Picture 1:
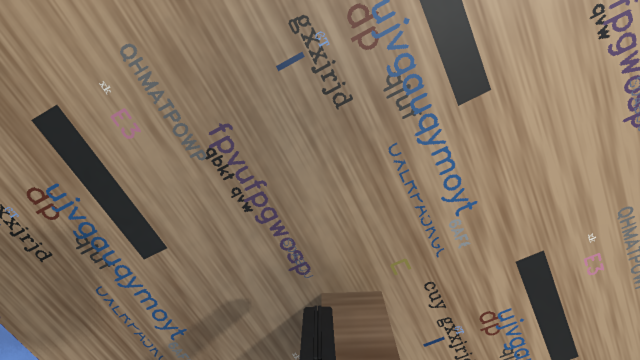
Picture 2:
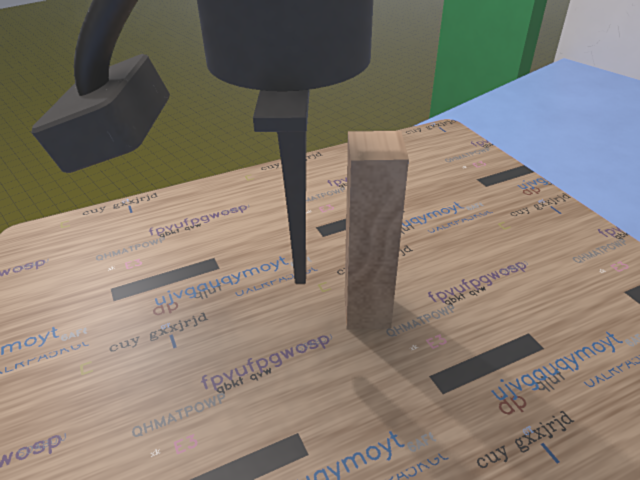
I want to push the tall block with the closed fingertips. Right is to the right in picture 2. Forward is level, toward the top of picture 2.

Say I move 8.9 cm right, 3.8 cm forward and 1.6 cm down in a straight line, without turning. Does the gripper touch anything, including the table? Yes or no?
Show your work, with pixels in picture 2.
Path of the gripper's tip: [300, 279] to [440, 256]
Height above the table: 4.4 cm to 2.8 cm
After 2.4 cm, a finger hits the tall block at [349, 143].
Answer: Yes
